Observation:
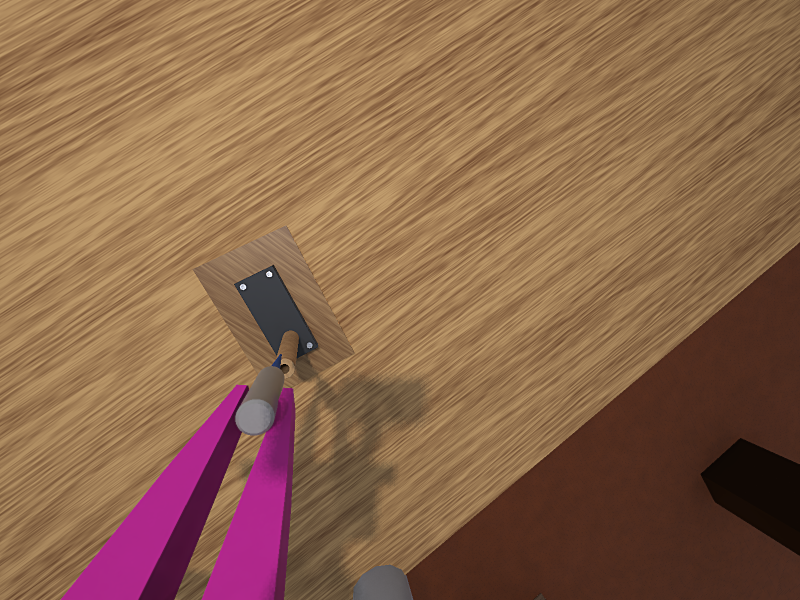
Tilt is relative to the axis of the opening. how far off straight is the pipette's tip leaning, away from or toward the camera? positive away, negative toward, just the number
+5.5°
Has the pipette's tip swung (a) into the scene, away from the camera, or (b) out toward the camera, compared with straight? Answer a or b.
a
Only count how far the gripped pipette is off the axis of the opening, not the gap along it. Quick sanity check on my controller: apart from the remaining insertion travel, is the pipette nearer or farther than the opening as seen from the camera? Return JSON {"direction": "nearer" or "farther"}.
{"direction": "nearer"}
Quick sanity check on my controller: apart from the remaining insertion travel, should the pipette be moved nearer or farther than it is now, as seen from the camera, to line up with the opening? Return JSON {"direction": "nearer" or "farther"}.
{"direction": "farther"}
